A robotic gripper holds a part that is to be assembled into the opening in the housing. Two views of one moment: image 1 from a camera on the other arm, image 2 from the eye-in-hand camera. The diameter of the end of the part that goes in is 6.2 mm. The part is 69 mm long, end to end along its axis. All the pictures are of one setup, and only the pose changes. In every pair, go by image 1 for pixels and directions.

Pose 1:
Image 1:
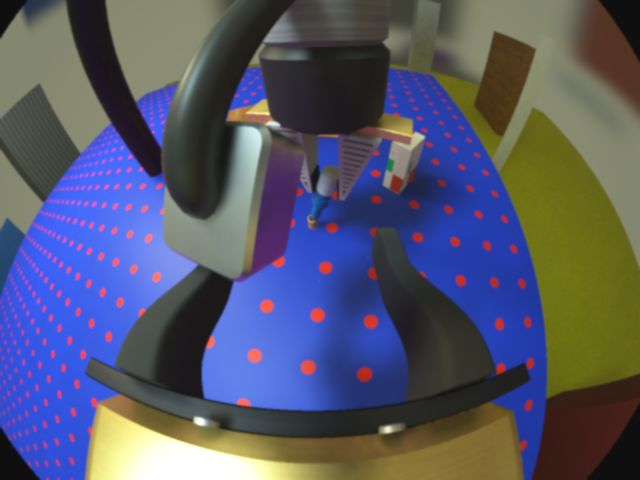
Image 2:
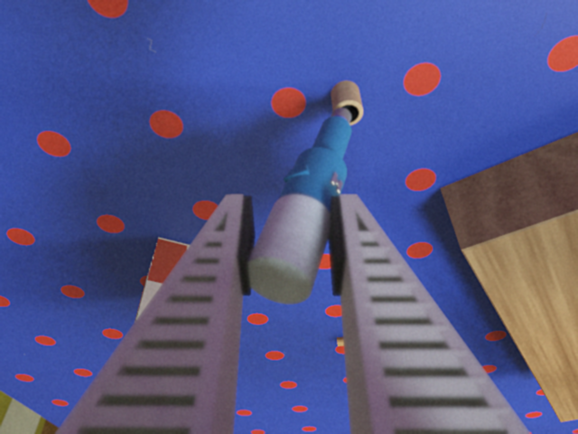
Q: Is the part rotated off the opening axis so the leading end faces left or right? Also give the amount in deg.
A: left, 13 deg

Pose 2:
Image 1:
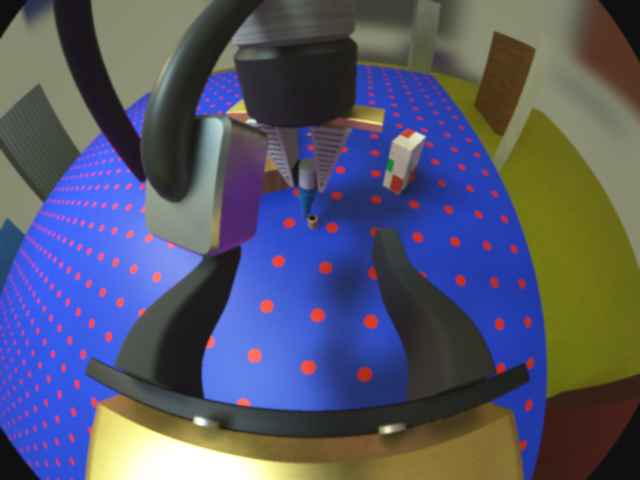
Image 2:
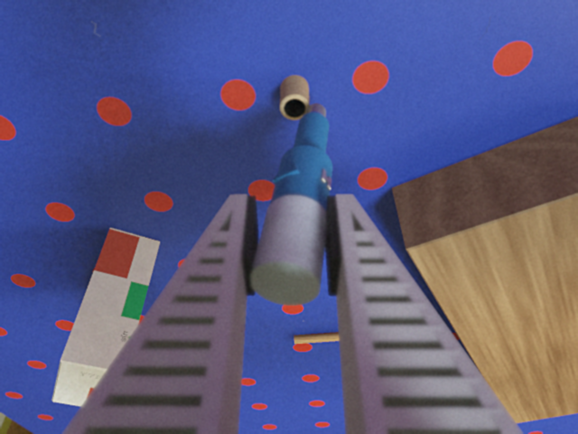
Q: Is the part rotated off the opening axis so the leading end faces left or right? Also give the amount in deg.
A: left, 7 deg

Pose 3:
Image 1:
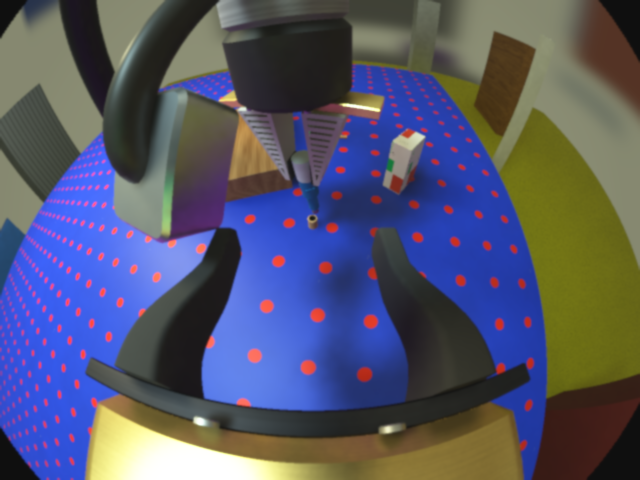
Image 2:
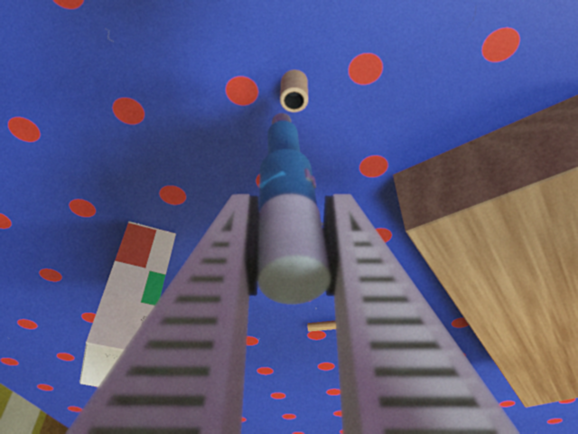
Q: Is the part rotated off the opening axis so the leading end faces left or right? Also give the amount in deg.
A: right, 6 deg

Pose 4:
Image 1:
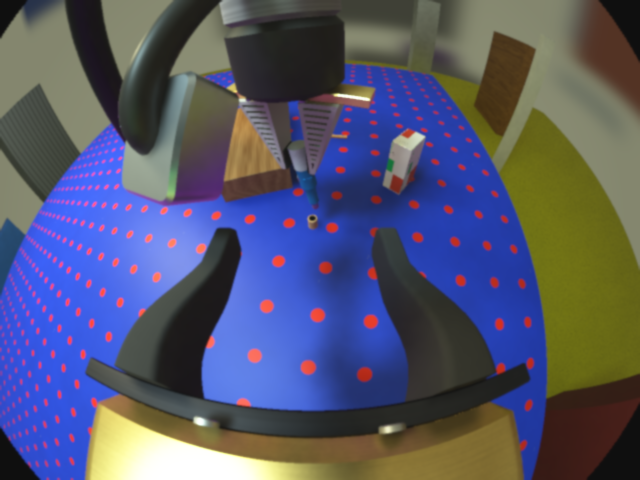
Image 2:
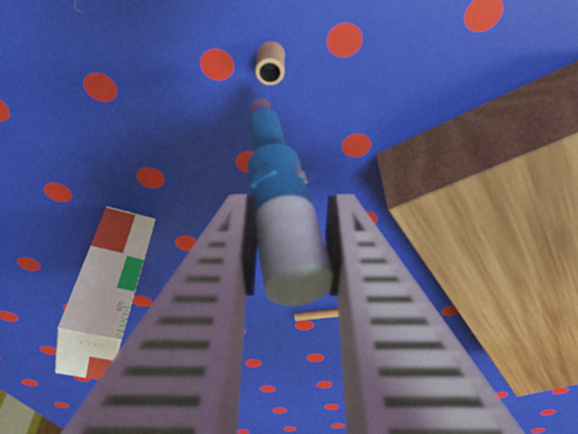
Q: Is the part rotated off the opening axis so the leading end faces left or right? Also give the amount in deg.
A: right, 8 deg

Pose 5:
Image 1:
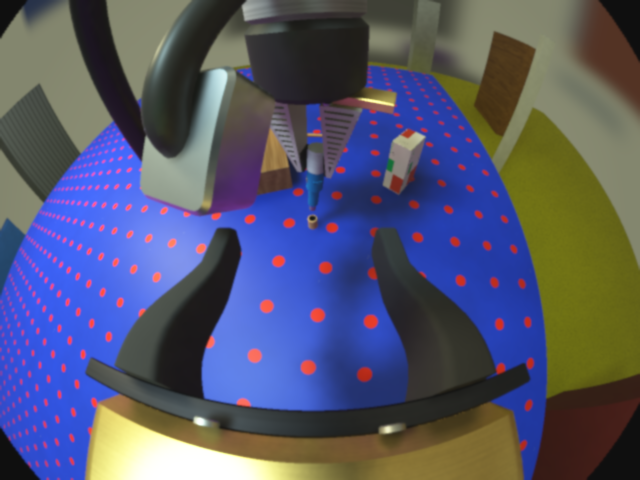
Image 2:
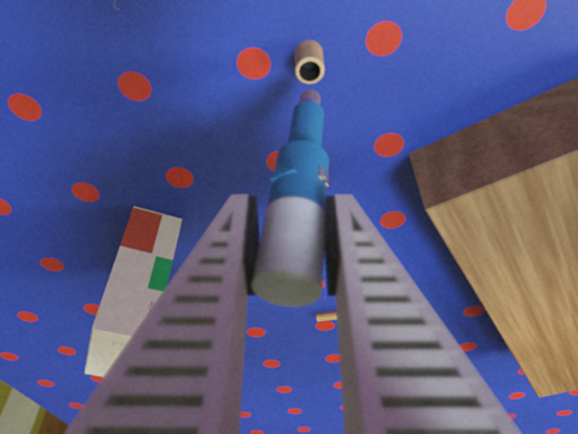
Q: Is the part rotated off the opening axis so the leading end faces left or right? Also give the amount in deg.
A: left, 7 deg

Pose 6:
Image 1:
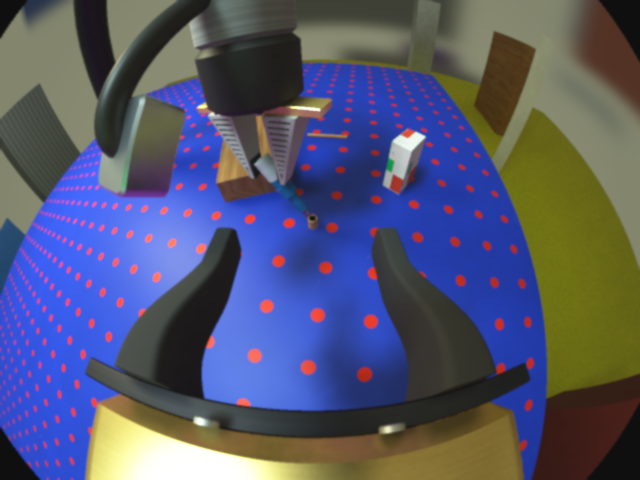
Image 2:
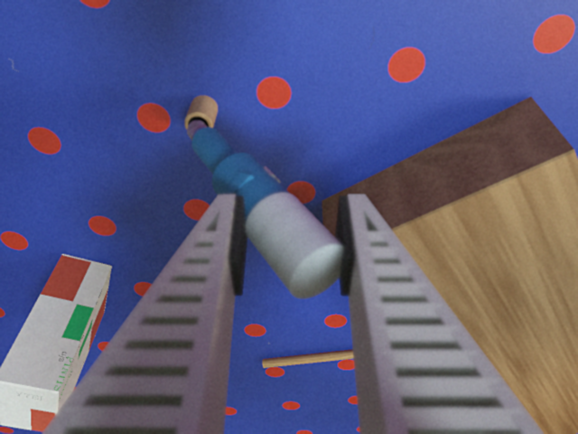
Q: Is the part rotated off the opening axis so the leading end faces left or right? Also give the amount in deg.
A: right, 28 deg
